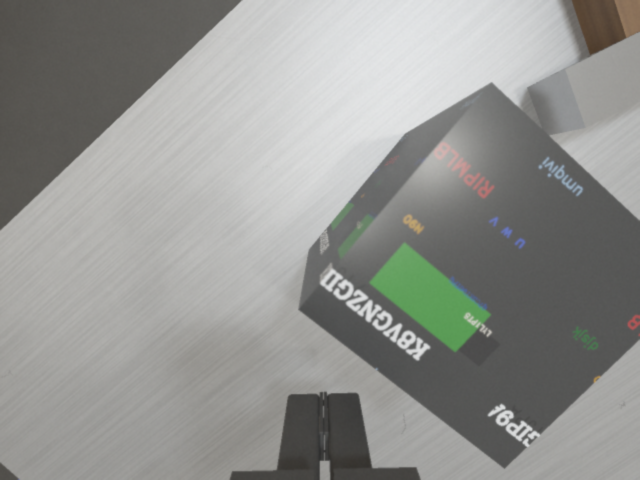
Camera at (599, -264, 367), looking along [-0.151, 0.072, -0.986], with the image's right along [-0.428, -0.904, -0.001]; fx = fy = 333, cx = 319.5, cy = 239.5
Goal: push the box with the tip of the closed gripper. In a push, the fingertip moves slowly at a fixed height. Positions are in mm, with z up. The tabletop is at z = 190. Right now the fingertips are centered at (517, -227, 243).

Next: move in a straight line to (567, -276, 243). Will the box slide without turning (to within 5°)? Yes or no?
No

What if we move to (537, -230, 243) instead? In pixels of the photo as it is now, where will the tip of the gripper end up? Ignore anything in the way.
(309, 360)

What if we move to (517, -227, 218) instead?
(323, 370)

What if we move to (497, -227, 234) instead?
(343, 429)

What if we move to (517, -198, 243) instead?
(260, 430)
